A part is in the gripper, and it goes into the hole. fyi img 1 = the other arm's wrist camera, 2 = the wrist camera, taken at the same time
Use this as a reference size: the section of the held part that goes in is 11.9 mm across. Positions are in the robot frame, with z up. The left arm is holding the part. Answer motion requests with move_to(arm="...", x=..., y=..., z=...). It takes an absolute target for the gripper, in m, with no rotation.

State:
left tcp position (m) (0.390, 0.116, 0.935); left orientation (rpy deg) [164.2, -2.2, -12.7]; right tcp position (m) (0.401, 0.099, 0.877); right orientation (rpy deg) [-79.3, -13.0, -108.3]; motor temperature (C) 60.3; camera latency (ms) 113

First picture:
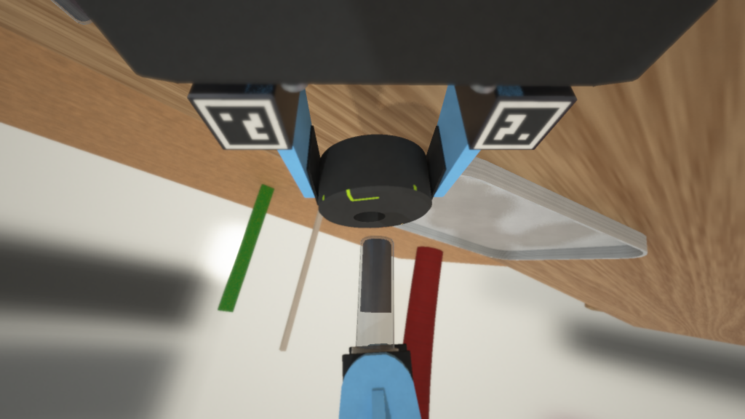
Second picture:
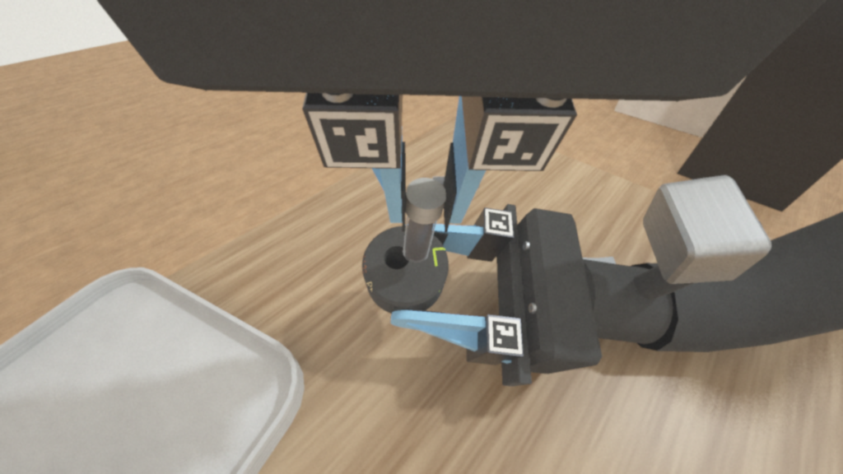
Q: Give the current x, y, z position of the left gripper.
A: (0.390, 0.116, 0.935)
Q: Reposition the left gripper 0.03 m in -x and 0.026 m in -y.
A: move_to(arm="left", x=0.360, y=0.090, z=0.935)
